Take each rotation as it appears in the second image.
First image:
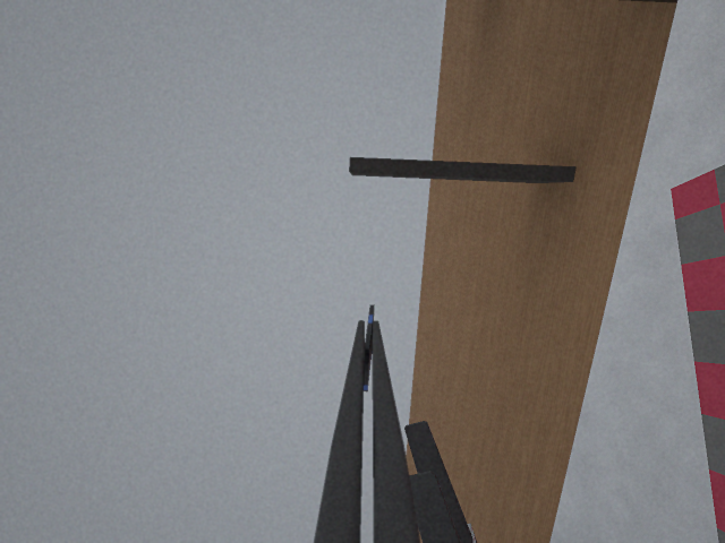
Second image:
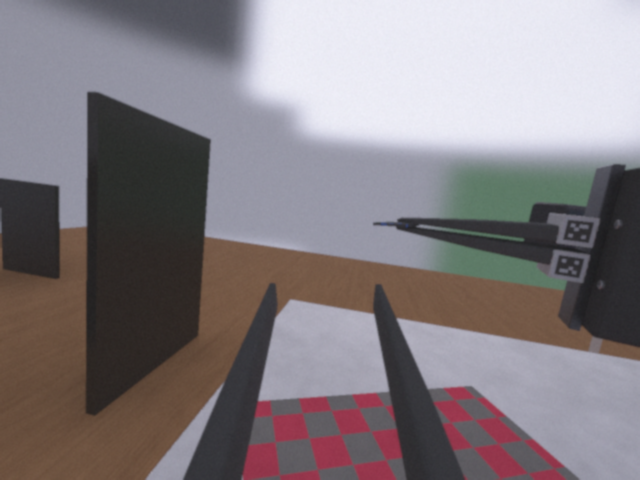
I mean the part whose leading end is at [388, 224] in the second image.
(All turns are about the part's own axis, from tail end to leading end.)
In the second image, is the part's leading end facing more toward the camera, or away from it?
Toward
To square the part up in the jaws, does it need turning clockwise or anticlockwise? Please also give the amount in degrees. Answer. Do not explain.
Clockwise, 5 deg
